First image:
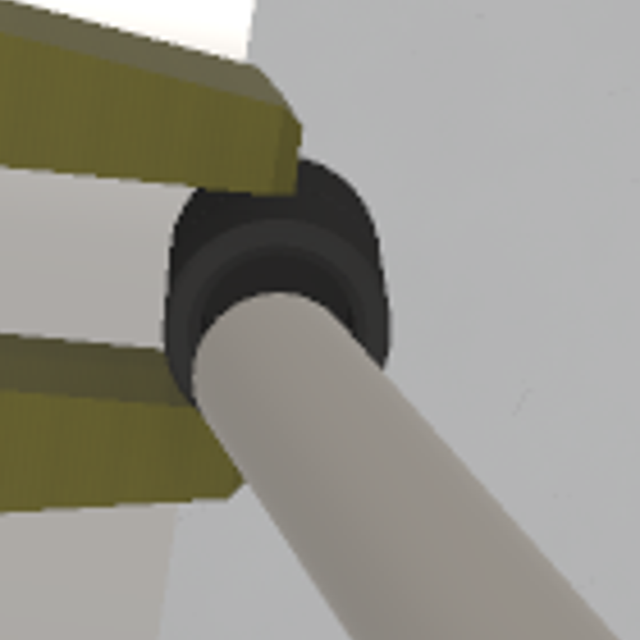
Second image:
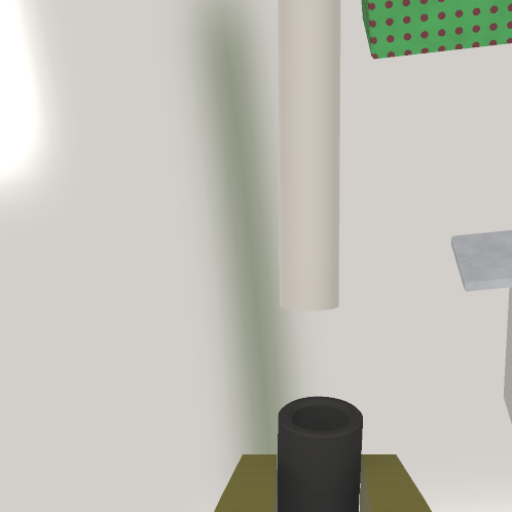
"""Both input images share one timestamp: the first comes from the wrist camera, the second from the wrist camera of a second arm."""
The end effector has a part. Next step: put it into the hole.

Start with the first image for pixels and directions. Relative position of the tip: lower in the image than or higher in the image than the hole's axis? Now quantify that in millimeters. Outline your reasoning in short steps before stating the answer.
Tip at (274, 373), hole at (277, 332)
Gap along the axis ≈ 20.8 mm
Pushed straight in, it lands at (272, 296)
Its miss has a component of 36.7 px toward the top of the picture
Scale that way ≈ 14.88 px/mm
Offset = 36.7 / 14.88 = 2.5 mm
Answer: 2.5 mm higher

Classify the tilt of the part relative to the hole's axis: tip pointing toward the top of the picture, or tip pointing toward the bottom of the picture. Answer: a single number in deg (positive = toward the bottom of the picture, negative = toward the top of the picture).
-1

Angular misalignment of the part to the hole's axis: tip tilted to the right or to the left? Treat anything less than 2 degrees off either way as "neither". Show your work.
Tip at (274, 373)
50 mm back along its center line: (473, 632)
If it were straight, that would be at (282, 634)
The difference has a component of 191.7 px to the right
At about 21.23 px/mm, that's 191.7 / 21.23 = 9.0 mm
Its back end leans asin(9.0 / 50) = 10° that way, so its tip points to the left
Answer: left

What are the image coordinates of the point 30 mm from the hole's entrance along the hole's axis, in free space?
(281, 454)

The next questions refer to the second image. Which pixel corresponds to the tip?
(309, 305)

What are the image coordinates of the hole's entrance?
(320, 414)

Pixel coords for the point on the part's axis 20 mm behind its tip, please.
(309, 184)

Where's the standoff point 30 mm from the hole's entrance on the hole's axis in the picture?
(324, 251)

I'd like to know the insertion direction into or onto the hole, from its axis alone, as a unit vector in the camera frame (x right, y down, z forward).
[-0.01, 0.93, 0.36]

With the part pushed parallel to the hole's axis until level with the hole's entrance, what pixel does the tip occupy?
(307, 416)

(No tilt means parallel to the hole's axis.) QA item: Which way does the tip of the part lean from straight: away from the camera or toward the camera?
The tip leans 10° toward the camera.

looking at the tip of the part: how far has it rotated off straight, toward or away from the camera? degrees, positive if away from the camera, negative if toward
-10°
